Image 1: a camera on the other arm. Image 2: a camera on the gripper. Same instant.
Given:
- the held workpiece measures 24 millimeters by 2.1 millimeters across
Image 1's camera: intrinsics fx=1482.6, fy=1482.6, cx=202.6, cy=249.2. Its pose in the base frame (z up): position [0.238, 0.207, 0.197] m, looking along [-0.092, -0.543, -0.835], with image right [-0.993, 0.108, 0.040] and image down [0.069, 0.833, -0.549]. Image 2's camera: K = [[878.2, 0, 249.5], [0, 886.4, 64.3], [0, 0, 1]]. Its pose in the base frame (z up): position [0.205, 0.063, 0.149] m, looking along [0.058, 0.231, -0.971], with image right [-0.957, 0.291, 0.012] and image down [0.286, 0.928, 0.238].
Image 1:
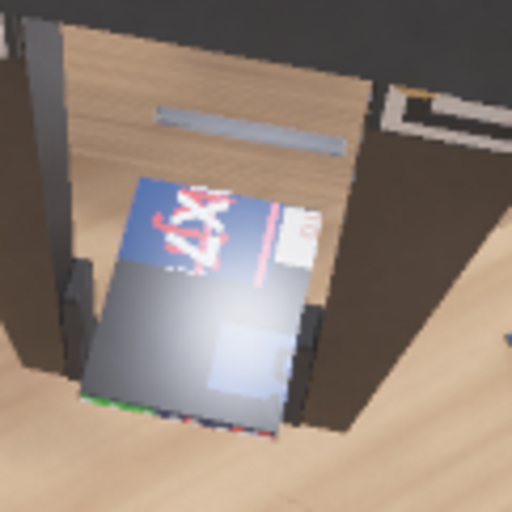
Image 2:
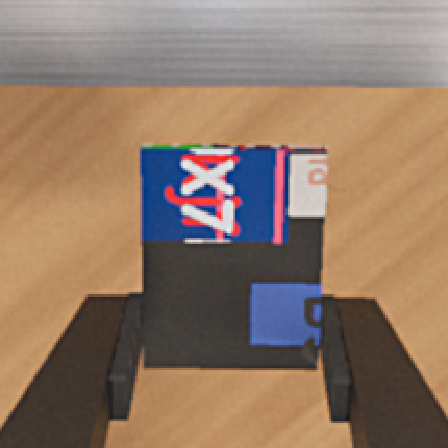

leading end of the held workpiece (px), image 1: (230, 197)
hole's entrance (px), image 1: (249, 131)
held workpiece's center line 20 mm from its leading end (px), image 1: (198, 330)
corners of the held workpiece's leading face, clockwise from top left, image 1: (139, 175), (323, 210), (321, 219), (139, 184)
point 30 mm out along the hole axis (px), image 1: (206, 319)
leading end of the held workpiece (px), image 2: (234, 147)
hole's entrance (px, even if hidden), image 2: (237, 52)
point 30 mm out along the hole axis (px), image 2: (236, 271)
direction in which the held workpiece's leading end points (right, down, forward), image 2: [0.02, -0.96, -0.27]
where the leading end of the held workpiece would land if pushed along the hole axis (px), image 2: (234, 54)
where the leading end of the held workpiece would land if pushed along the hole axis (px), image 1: (247, 125)

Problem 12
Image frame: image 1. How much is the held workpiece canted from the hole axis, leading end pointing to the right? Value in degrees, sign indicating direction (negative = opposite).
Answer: 1

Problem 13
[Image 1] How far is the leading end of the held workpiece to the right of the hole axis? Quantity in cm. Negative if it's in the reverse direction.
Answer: -0.05
